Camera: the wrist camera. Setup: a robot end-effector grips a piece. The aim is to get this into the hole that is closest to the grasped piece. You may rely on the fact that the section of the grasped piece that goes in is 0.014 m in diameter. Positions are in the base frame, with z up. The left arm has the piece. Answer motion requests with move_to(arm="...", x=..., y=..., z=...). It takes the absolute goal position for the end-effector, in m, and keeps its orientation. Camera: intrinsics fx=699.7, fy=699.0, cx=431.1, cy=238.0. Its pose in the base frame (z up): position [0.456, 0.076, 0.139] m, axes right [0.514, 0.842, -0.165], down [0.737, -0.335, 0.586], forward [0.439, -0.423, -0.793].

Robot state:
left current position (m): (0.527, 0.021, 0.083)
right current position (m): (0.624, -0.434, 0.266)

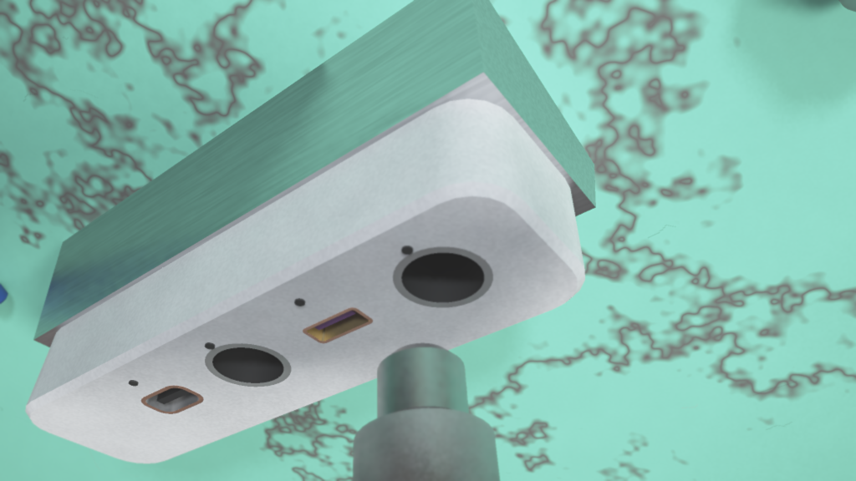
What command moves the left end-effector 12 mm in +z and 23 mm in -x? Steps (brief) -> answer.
Now at (0.527, 0.021, 0.083)
Move by (-0.023, 0.000, 0.012)
x: 0.527 - 0.023 = 0.504
y: 0.021 + 0.000 = 0.021
z: 0.083 + 0.012 = 0.095
Answer: move_to(arm="left", x=0.504, y=0.021, z=0.095)

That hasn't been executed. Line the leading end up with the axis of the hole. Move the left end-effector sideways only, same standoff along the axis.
move_to(arm="left", x=0.529, y=0.024, z=0.082)
